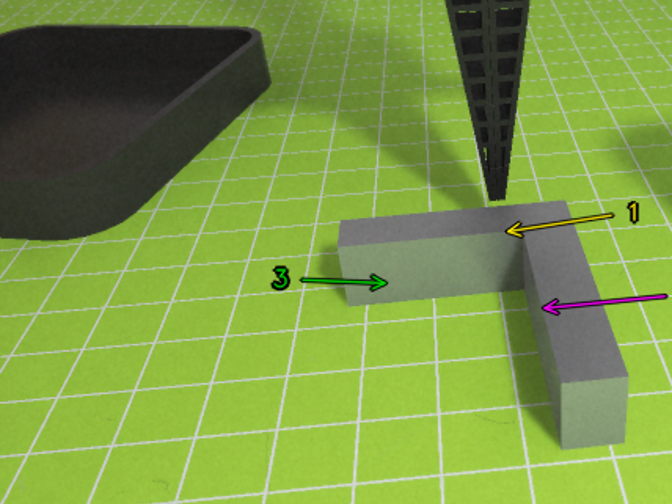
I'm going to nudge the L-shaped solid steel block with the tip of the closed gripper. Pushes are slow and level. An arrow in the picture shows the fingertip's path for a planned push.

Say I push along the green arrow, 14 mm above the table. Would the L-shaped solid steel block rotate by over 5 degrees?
No.

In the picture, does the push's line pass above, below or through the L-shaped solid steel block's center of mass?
Through it

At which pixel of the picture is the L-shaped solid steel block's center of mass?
(508, 286)

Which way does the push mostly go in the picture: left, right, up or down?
right

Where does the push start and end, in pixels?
From (302, 279) to (384, 283)
